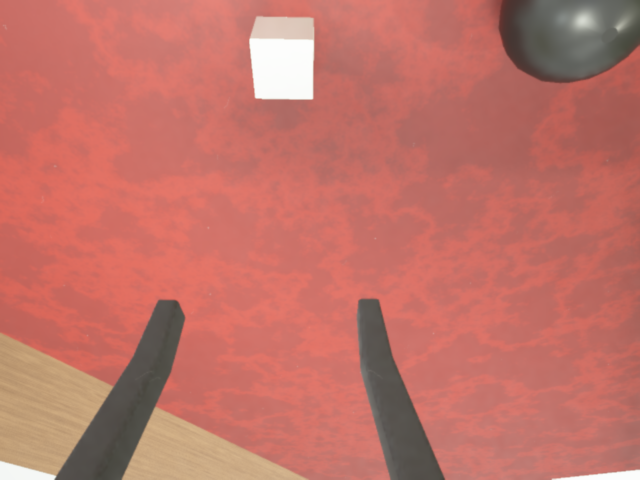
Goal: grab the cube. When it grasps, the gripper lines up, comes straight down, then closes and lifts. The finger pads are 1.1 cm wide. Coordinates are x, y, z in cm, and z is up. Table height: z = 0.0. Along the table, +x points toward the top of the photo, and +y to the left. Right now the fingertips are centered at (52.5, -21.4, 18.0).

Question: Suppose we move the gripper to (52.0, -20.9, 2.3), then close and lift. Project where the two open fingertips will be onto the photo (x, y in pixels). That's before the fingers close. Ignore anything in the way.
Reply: (237, 86) and (331, 85)

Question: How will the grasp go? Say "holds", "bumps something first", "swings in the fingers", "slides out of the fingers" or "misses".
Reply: holds

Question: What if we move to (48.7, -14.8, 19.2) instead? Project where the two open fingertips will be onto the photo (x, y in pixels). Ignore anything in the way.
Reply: (18, 394) and (169, 393)

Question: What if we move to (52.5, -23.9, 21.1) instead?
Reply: (250, 409) and (459, 408)

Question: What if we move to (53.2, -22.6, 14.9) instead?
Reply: (231, 223) and (387, 222)

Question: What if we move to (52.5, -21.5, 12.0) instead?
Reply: (218, 186) and (350, 185)

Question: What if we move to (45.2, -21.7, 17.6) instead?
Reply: (231, 391) and (353, 391)

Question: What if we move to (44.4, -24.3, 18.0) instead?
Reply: (287, 407) and (407, 407)

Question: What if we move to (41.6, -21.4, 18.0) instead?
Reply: (234, 429) and (342, 428)
